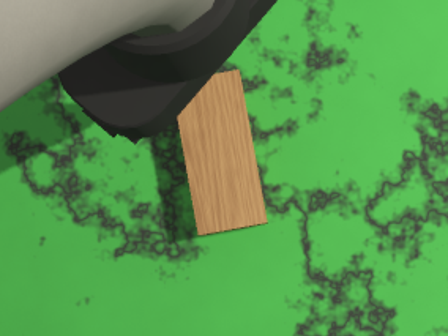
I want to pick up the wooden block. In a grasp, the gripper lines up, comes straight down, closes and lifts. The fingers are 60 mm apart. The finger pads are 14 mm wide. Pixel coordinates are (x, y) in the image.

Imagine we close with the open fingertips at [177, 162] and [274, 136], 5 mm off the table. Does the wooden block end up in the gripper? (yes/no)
yes
